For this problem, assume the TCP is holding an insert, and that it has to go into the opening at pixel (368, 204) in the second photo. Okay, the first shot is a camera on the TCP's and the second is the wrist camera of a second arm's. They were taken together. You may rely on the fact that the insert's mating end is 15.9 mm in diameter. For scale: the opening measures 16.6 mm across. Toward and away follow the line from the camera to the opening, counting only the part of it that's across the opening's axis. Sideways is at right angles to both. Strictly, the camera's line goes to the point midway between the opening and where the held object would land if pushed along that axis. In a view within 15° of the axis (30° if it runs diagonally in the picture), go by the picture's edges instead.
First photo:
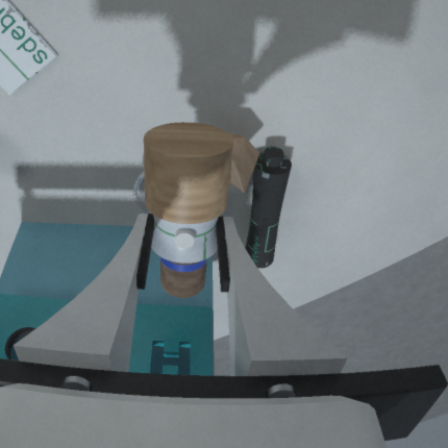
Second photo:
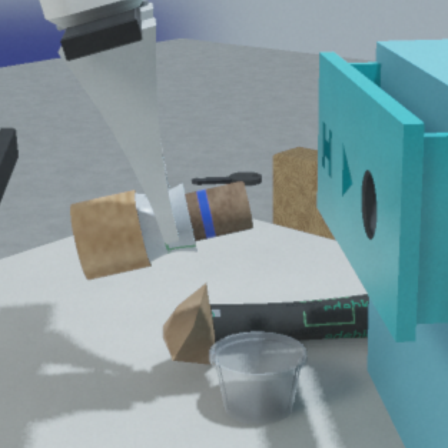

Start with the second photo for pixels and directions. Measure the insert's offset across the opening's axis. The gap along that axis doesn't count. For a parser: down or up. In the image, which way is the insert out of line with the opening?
up
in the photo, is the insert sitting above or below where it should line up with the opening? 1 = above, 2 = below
1
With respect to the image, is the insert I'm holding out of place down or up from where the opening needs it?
up
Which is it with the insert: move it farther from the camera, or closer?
Move it closer to the camera, 64.9 mm.
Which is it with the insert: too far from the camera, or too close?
Too far from the camera, 64.9 mm.
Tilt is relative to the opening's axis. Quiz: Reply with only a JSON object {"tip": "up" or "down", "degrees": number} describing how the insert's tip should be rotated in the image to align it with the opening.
{"tip": "down", "degrees": 10.3}
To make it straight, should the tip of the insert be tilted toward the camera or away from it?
The tip should be tilted 3.5° away from the camera.
